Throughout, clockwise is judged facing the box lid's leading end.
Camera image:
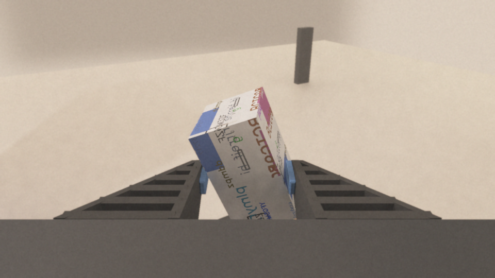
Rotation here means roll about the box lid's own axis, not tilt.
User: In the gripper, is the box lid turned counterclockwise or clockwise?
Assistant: clockwise
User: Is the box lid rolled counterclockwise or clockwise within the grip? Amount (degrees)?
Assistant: clockwise, 22°
